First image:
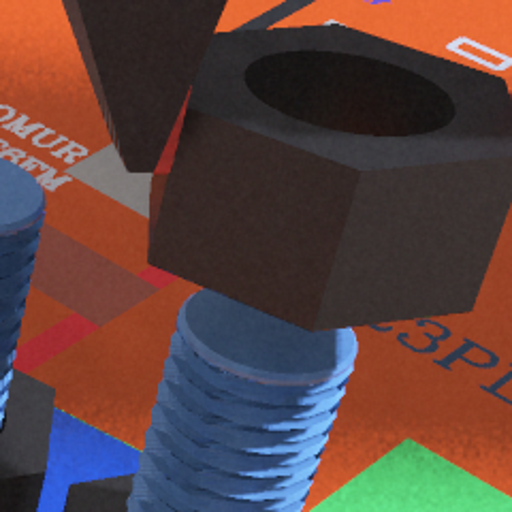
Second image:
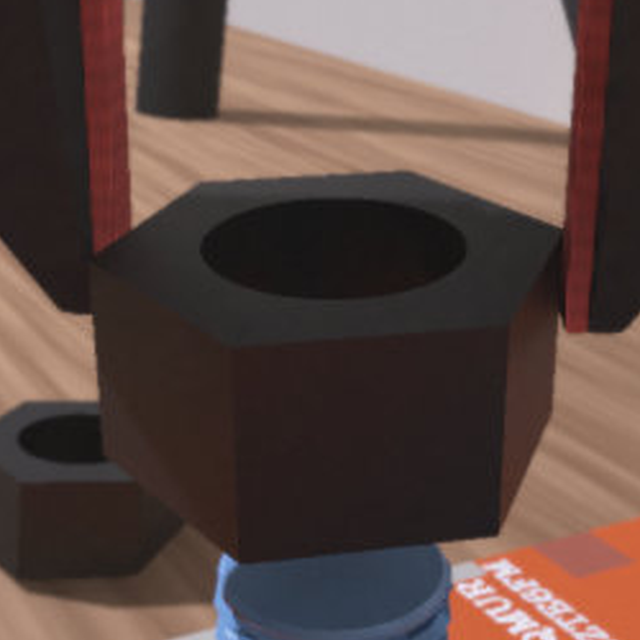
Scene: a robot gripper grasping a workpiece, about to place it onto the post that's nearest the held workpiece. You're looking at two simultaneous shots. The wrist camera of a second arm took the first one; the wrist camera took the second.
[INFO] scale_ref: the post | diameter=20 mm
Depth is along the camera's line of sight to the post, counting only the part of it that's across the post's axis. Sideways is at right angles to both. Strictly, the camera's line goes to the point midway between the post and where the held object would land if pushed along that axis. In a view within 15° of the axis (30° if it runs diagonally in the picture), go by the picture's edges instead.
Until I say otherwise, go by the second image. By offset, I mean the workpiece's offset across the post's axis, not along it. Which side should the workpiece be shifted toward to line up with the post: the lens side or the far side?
the lens side

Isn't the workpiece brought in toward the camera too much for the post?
No

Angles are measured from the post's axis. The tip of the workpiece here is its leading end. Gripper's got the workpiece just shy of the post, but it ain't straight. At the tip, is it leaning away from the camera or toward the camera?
Away

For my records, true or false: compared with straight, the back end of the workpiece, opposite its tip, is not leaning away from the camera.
True

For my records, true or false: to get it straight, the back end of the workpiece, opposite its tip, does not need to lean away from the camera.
False
